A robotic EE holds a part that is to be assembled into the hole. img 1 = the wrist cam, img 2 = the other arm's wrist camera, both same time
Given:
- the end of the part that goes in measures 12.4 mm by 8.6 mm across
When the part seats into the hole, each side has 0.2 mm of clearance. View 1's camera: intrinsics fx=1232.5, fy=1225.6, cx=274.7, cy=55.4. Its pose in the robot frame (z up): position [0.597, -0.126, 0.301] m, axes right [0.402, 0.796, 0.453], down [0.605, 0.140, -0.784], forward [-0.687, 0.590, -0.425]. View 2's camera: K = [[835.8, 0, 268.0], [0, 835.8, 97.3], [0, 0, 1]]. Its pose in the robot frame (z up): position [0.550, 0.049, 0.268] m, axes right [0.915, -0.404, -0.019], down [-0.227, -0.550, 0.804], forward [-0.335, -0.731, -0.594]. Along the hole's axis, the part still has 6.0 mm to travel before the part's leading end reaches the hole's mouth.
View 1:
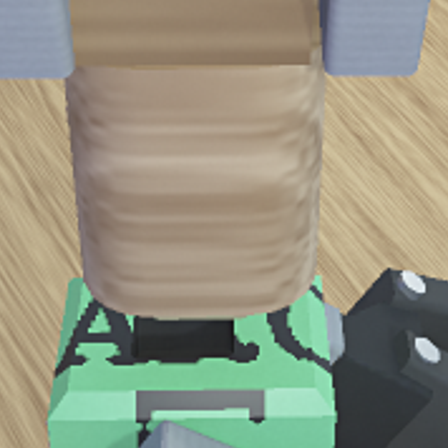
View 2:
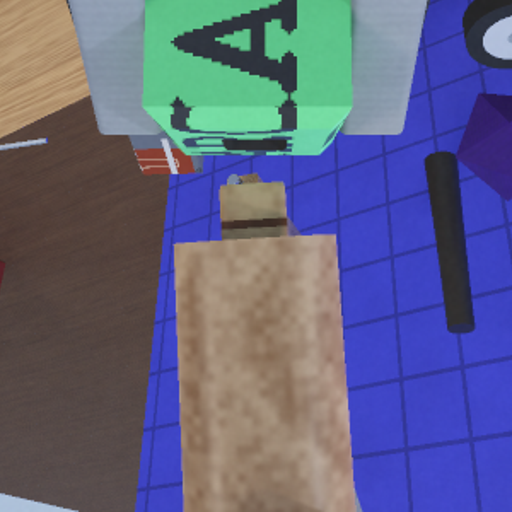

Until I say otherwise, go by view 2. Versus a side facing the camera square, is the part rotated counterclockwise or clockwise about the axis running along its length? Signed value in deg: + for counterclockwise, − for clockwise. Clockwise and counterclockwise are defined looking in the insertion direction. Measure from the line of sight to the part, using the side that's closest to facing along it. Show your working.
Across its leading end, its midline runs from (222, 188) to (282, 184)
Square to the camera, that would run from (222, 188) to (282, 185)
So it's rolled about 1° counterclockwise
So: +1
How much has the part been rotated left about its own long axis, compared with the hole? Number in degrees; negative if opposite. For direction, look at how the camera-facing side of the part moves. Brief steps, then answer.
Across its leading end, its midline runs from (222, 188) to (282, 184)
Matched to the hole, that would run from (222, 188) to (282, 184)
So it's rolled about 0°
So: 0
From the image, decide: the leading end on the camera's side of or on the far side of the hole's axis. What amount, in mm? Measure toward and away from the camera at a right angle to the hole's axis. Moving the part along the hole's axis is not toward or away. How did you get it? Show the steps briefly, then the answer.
View 2: leading end at (252, 186), hole at (255, 144)
View 1: leading end at (201, 294), hole at (183, 333)
Let g be the gap along the axis, d the offset away from view 2's camera, and s the offset to the right in view 2
s ≈ -0.3 mm
In view 2 it looks 5.7 mm out along the axis: 0.99 g + 0.12 d = 5.7
In view 1 it looks 2.3 mm across the axis (right is positive): -1.0 d - 0.06 s = 2.3
Solving: g = 6.0 mm, d = -2.3 mm
So: Camera's side, 2.3 mm
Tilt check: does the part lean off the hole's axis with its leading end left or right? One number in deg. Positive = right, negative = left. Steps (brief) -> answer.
Leading end at (252, 186)
30 mm back along its center line: (265, 418)
If it were straight, that would be at (251, 418)
The difference has a component of 13.5 px right
At about 7.72 px/mm, that's 13.5 / 7.72 = 1.7 mm
Its tail end leans asin(1.7 / 30) = 3° that way, so its leading end points left
So: -3
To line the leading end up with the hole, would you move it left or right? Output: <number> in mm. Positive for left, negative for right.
-0.3
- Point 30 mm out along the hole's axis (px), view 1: (177, 135)
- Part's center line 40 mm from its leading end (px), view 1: (194, 20)
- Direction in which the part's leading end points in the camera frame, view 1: [-0.02, 0.83, 0.56]
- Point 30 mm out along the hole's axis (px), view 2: (254, 368)
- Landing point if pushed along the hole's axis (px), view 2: (252, 142)
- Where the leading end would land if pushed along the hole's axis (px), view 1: (201, 331)
